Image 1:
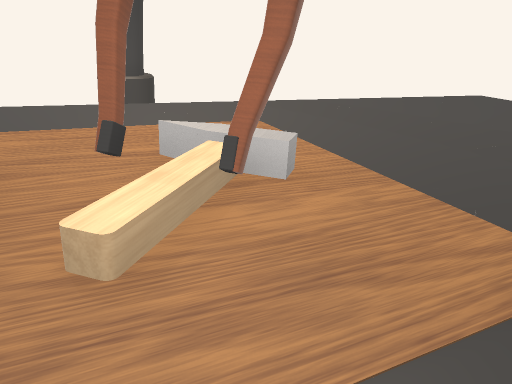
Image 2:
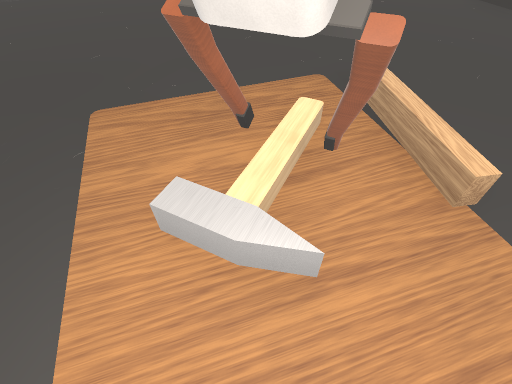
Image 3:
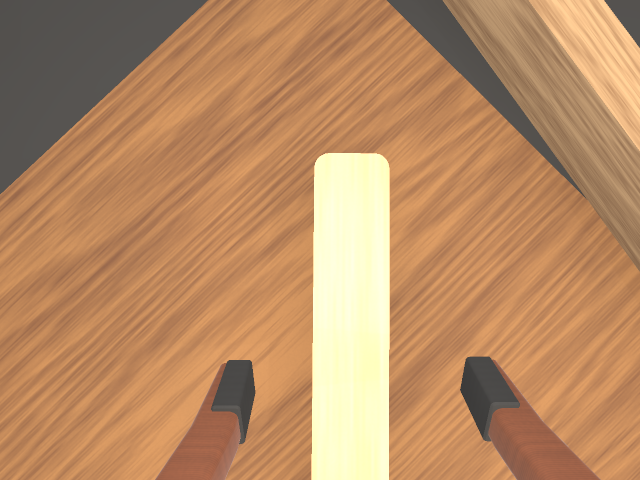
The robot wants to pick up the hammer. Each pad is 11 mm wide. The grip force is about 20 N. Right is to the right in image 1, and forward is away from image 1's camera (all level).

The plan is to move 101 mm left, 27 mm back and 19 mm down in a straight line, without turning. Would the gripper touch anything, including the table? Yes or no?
Yes
